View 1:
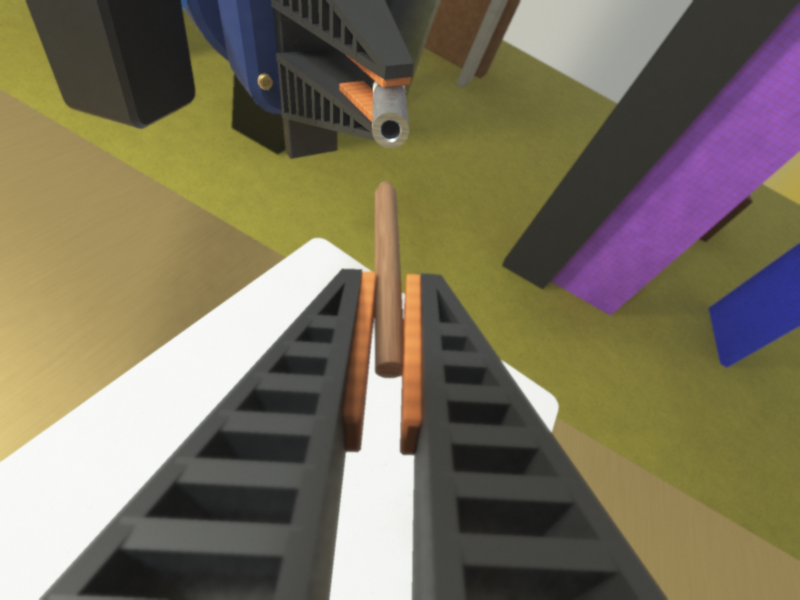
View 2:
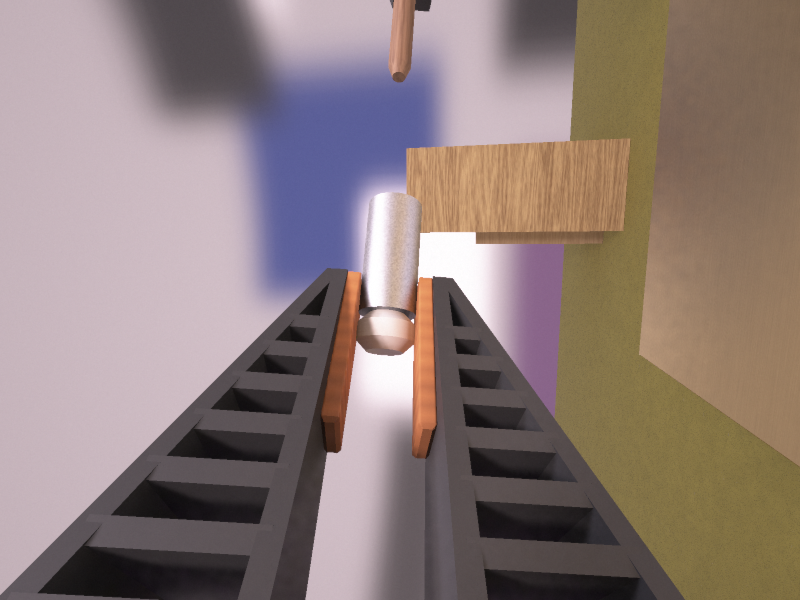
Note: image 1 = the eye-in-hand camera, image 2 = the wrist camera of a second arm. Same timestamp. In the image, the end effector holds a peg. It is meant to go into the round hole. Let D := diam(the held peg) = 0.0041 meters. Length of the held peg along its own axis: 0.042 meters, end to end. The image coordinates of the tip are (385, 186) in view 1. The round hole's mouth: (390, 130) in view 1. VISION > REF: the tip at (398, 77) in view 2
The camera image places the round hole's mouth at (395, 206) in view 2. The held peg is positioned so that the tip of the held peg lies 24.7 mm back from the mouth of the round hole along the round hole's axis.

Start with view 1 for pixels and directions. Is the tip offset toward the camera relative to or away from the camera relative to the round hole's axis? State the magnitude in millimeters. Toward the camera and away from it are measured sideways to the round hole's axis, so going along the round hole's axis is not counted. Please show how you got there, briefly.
View 1: tip at (385, 186), round hole at (390, 130)
View 2: tip at (398, 77), round hole at (395, 206)
Let g be the gap along the axis, d the offset away from view 1's camera, and s the offset to the right in view 1
s ≈ -1.4 mm
In view 1 it looks 9.9 mm out along the axis: 0.45 g + 0.89 d + 0.01 s = 9.9
In view 2 it looks 22.2 mm out along the axis: 0.87 g - 0.06 d - 0.5 s = 22.2
Solving: g = 24.6 mm, d = -1.3 mm
Answer: 1.3 mm toward

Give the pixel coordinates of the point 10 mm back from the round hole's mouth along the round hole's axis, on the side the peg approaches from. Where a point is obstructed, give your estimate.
(391, 153)

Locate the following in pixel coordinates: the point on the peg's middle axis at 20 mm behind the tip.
(387, 256)

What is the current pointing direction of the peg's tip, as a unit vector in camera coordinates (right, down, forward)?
[-0.04, -0.76, 0.65]

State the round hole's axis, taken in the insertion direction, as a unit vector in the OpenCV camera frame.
[-0.03, -0.76, 0.65]

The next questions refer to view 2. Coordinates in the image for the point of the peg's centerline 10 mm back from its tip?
(402, 33)

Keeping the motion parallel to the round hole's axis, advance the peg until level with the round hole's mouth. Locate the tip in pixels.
(388, 201)

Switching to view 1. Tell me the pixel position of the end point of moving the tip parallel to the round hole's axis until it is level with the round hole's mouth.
(384, 125)
